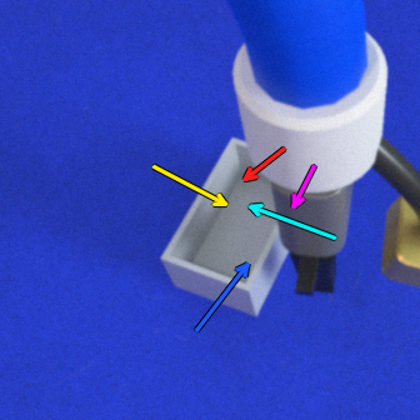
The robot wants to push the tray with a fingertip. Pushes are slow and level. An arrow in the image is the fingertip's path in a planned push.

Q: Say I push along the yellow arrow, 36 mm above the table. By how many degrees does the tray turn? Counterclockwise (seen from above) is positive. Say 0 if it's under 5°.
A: 0
